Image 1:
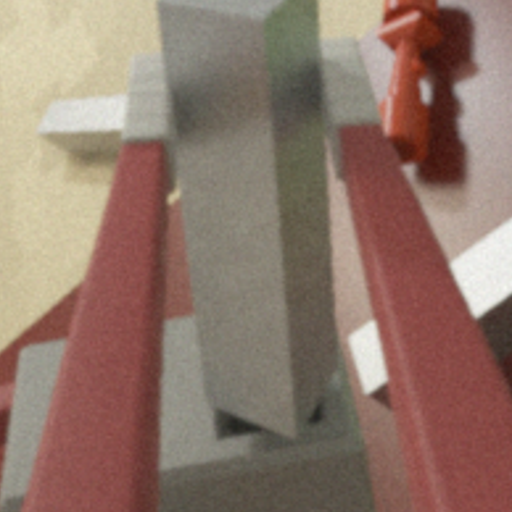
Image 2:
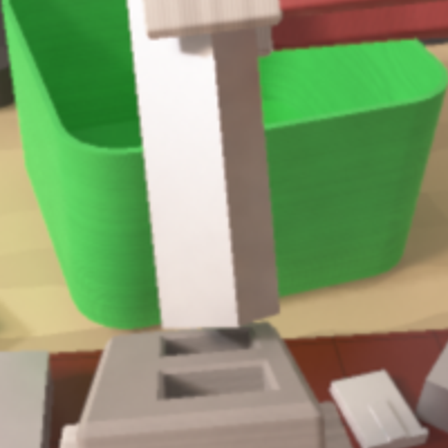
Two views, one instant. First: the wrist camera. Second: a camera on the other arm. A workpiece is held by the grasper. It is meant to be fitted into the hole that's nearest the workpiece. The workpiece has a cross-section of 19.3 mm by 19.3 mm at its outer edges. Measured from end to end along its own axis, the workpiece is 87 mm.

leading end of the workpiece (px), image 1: [273, 384]
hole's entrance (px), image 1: [265, 385]
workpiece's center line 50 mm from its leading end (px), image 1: [254, 173]
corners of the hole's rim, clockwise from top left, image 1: [213, 356], [306, 339], [321, 417], [220, 436]
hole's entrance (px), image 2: [208, 341]
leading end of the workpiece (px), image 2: [222, 321]
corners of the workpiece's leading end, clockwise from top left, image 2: [162, 328], [208, 316], [280, 313], [238, 326]
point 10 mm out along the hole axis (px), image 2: [204, 297]
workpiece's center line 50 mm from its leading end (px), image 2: [200, 93]
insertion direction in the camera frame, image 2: [0.10, 0.97, 0.22]
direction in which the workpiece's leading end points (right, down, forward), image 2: [0.10, 0.99, 0.13]
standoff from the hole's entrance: 3.9 mm
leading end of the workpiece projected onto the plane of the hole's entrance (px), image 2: [223, 337]
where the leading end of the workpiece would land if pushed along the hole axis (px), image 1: [276, 398]

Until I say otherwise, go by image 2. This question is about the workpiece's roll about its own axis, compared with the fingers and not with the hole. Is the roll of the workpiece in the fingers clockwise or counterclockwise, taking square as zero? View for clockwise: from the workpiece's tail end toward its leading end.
clockwise

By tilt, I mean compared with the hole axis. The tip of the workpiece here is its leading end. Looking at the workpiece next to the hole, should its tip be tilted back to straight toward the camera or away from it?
Its tip should be tilted back away from the camera.

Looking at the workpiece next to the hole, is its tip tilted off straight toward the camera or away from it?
Its tip is tilted off toward the camera.

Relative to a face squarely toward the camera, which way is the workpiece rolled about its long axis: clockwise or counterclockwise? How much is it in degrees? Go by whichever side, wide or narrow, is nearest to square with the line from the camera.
clockwise, 31°

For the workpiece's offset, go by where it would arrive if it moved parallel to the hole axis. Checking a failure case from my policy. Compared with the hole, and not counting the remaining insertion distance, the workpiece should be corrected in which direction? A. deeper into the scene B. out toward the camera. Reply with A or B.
B

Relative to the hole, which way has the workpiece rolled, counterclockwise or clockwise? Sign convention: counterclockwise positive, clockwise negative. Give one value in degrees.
-34
